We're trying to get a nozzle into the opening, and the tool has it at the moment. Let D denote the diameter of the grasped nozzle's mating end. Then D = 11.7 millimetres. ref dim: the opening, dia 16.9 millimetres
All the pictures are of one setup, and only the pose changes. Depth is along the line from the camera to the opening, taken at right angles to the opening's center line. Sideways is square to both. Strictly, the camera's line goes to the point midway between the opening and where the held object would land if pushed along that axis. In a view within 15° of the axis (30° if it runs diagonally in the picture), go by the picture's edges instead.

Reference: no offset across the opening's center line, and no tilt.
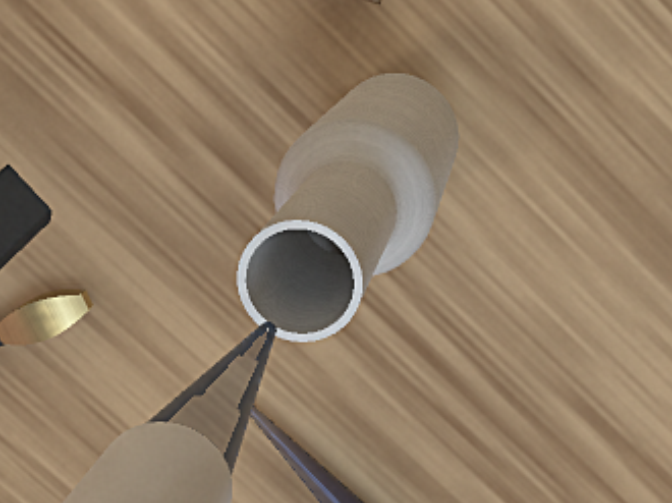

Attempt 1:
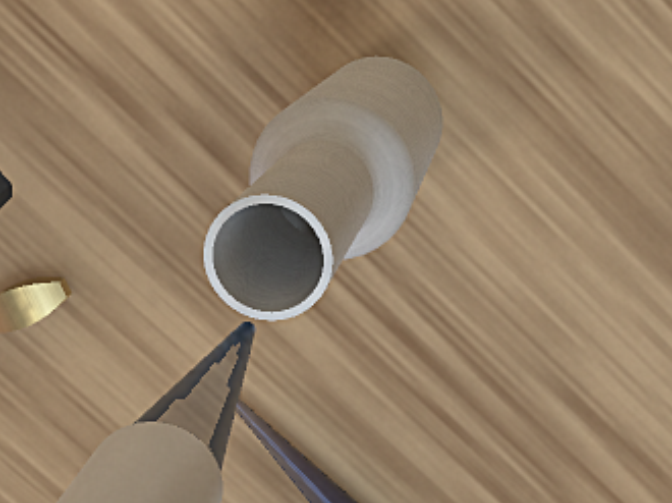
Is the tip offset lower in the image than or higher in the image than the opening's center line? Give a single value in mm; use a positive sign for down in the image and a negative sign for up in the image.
4.8
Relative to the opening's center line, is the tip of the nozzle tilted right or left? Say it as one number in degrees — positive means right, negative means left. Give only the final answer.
-2
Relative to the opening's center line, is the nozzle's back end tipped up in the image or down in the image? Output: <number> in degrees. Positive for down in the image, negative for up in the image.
0
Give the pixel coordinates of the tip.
[247, 329]
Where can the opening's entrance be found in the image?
[268, 258]
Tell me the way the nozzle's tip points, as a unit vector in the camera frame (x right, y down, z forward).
[-0.03, -0.28, 0.96]
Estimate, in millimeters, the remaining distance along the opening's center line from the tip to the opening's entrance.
22.3 mm

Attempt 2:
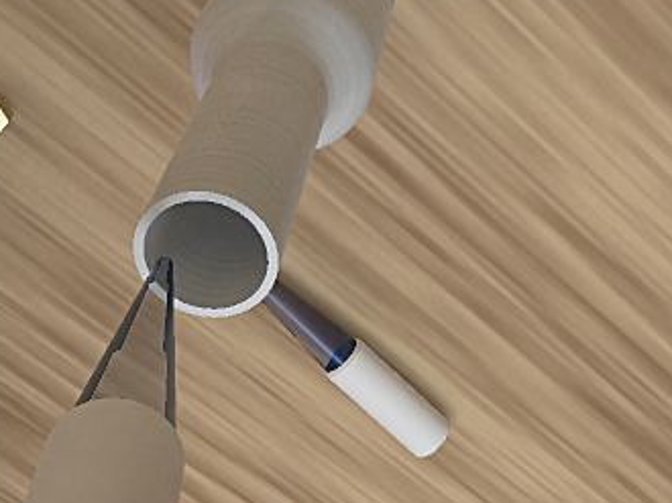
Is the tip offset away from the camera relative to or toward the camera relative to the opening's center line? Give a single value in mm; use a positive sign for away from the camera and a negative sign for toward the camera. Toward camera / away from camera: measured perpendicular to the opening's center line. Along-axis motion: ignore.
2.3
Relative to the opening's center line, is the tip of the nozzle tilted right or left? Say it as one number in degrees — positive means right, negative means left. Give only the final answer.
-4
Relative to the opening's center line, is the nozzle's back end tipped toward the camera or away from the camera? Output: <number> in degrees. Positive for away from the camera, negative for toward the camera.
-12
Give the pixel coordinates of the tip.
[164, 265]
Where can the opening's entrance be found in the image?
[205, 255]
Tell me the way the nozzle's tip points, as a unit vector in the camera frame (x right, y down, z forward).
[-0.15, -0.39, 0.91]
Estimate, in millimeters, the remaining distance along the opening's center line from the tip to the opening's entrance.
2.4 mm

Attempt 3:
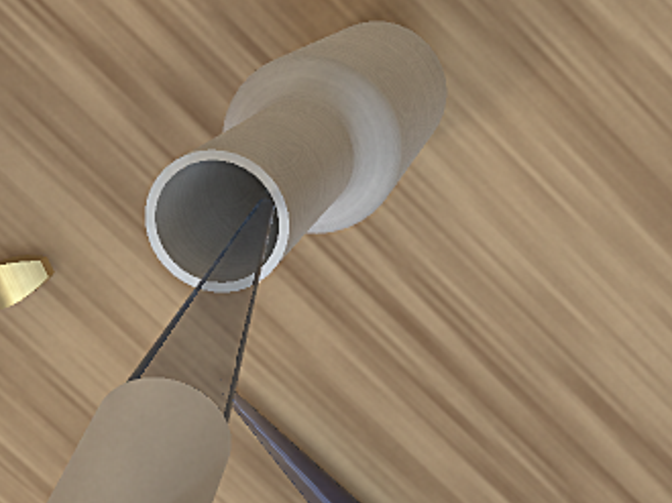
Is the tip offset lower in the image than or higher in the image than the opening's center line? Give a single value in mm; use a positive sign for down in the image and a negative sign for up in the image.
-2.7
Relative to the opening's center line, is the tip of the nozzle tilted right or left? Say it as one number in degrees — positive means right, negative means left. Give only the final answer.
-1
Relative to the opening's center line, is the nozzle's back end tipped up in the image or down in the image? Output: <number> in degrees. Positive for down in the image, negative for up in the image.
13
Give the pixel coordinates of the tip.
[265, 206]
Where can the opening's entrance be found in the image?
[217, 222]
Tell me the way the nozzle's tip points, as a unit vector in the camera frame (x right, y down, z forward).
[0.02, -0.48, 0.88]
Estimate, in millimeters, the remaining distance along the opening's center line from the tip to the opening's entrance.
2.7 mm

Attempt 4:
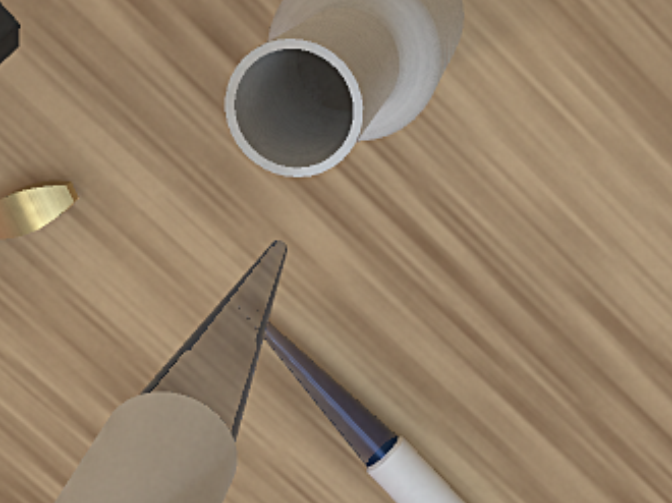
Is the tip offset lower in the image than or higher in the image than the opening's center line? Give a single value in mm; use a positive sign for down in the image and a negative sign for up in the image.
16.3
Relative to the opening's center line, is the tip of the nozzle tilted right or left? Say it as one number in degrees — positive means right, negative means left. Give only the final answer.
2
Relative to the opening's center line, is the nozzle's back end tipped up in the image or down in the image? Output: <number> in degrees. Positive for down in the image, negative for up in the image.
7
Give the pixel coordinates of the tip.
[278, 248]
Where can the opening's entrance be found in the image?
[294, 108]
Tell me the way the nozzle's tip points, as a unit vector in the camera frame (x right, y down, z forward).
[0.03, -0.41, 0.91]
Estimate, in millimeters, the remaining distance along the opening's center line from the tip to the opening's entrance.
Hard to tell from nearly end-on: about 1 to 22 mm. A side view would settle it.

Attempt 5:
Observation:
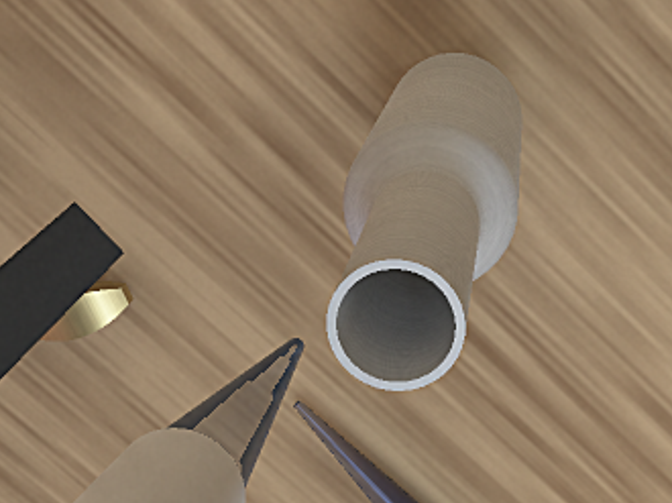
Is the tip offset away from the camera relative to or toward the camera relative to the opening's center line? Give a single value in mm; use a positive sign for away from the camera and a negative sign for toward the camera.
6.0
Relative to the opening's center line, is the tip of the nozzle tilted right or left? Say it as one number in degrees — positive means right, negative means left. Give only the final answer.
4
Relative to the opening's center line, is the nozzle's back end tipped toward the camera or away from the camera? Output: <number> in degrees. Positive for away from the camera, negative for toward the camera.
-3
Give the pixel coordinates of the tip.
[295, 345]
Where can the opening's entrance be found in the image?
[395, 326]
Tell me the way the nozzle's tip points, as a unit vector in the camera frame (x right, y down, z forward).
[0.05, -0.25, 0.97]
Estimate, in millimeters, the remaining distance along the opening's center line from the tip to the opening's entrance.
5.3 mm

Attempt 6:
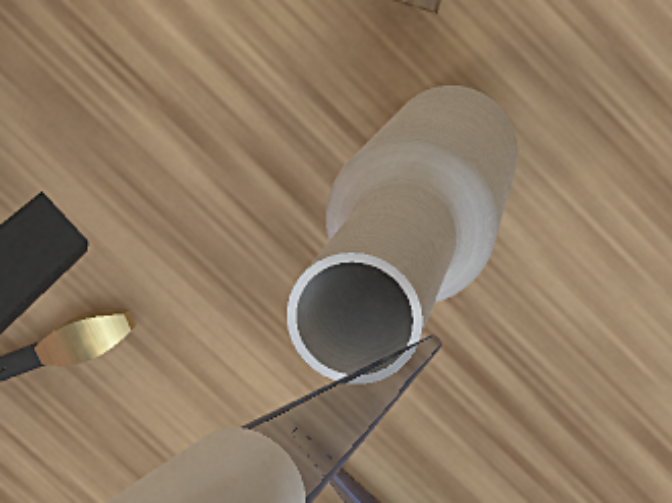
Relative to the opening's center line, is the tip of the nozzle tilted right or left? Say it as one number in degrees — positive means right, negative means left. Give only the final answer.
13
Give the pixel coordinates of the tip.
[433, 343]
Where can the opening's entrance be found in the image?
[354, 319]
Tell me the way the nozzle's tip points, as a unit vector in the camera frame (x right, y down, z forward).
[0.27, -0.25, 0.93]
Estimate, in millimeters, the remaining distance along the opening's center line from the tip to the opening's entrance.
11.5 mm

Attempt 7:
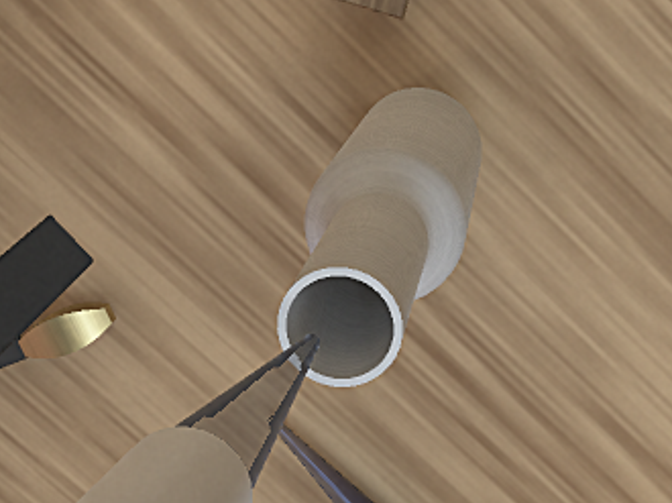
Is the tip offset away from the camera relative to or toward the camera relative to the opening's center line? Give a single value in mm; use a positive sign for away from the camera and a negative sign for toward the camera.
-5.2
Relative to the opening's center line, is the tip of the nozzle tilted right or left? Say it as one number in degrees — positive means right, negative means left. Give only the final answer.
5
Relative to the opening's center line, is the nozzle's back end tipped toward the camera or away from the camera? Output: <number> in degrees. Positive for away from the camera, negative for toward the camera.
0
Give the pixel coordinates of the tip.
[311, 342]
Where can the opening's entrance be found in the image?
[340, 327]
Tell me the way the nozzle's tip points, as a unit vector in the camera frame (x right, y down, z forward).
[0.08, -0.26, 0.96]
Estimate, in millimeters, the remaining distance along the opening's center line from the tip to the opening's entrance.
25.5 mm
